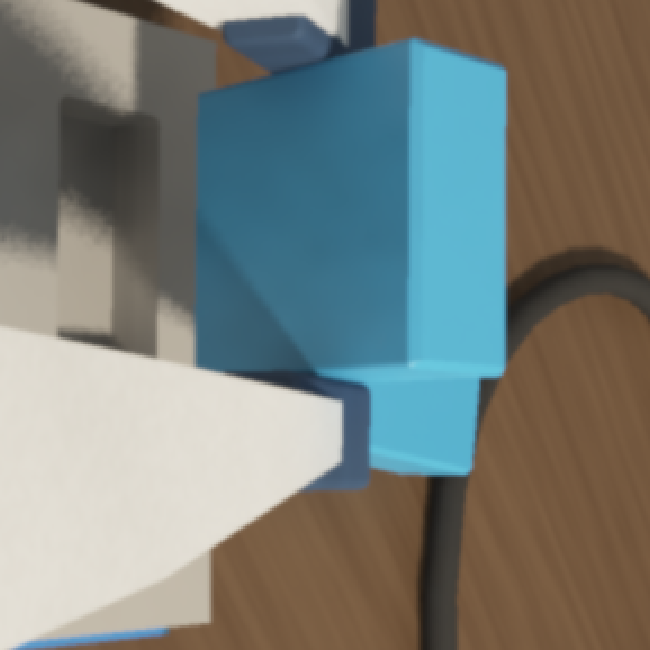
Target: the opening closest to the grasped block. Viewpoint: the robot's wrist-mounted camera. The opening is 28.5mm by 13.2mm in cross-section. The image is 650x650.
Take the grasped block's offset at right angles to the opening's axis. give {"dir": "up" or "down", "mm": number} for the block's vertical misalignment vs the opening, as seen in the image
{"dir": "down", "mm": 1.3}
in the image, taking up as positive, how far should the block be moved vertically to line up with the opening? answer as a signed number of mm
+1.3 mm
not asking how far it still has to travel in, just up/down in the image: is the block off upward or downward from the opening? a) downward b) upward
a
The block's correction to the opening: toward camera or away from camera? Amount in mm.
Toward camera, 6.1 mm.
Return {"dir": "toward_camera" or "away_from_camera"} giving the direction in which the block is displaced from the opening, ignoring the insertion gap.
{"dir": "away_from_camera"}
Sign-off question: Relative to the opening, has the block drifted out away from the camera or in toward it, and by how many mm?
Out away from the camera, 6.1 mm
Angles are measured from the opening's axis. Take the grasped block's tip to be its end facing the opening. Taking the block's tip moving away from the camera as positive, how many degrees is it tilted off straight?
4°
